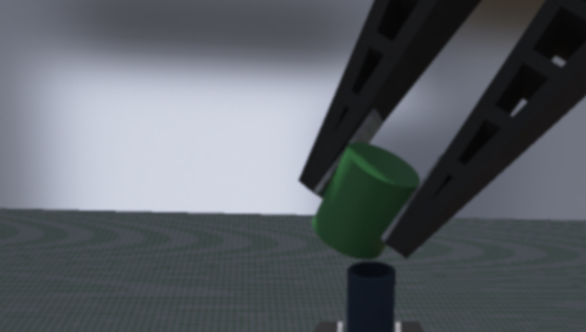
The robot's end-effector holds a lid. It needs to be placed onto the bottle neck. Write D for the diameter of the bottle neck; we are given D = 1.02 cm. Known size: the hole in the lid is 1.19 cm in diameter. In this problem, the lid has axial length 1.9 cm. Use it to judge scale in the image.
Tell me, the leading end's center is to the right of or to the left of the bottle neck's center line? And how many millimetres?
Left, 5.2 mm
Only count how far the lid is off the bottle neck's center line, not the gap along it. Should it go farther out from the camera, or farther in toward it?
Farther in toward the camera, 6.7 mm.
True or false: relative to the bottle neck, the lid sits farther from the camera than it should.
True
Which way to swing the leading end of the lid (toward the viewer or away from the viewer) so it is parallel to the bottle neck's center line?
Toward
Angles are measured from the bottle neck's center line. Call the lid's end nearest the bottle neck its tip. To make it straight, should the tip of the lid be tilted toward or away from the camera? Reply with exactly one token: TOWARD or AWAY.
TOWARD
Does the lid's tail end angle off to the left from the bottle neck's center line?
No
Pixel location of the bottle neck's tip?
(371, 269)
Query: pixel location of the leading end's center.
(347, 236)
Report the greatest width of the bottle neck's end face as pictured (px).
49 px
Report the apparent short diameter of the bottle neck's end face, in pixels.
19 px
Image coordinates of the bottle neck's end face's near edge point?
(371, 279)
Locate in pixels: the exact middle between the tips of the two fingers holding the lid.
(352, 219)
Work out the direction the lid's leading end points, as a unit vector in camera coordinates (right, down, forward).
[-0.43, 0.80, 0.42]
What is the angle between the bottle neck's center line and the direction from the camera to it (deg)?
67 degrees
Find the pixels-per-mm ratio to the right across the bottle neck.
4.8
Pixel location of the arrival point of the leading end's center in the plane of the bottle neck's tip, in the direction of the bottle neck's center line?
(347, 257)
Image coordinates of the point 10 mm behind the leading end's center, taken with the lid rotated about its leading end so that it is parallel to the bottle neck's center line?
(347, 191)
